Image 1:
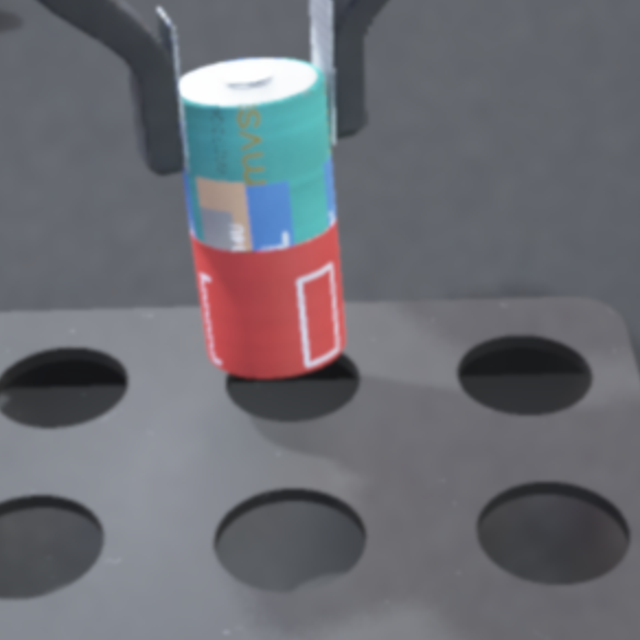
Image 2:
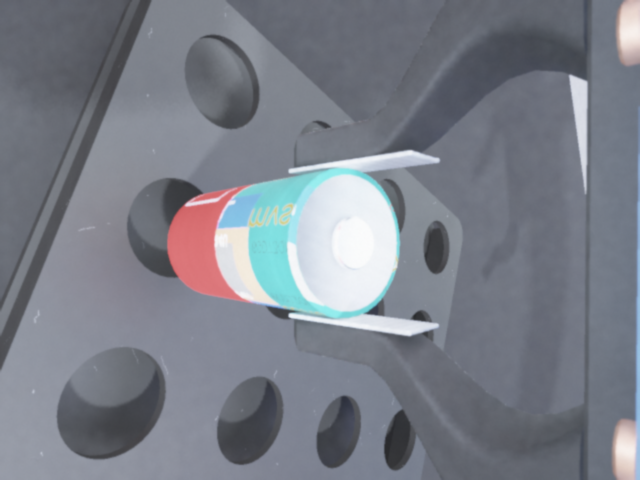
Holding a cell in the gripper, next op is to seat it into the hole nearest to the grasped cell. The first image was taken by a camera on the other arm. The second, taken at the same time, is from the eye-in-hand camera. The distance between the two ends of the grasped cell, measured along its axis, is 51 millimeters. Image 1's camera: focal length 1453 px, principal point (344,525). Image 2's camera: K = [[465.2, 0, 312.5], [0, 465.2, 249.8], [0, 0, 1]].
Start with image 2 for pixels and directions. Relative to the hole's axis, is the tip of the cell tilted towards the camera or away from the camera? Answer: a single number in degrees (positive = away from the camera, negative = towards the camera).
9

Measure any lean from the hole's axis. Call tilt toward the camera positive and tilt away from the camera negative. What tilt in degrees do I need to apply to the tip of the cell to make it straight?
+9°

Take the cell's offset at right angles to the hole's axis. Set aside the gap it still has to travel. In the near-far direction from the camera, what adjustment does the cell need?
Move it nearer the camera.

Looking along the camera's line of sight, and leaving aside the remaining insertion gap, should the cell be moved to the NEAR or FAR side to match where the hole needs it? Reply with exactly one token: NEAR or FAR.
NEAR

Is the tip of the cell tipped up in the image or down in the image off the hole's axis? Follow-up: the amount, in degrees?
0 degrees

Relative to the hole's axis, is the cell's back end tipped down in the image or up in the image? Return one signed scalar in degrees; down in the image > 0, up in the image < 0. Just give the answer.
0
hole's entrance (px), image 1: (292,380)
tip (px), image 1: (276,346)
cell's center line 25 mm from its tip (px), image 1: (263,220)
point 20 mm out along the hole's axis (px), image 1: (288,293)
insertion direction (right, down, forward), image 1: [0.02, 0.74, 0.67]
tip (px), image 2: (216,244)
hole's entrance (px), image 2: (175,227)
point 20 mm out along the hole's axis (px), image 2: (220,226)
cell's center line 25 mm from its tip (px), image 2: (270,243)
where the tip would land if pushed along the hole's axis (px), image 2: (190,244)
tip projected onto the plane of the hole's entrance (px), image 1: (280,398)
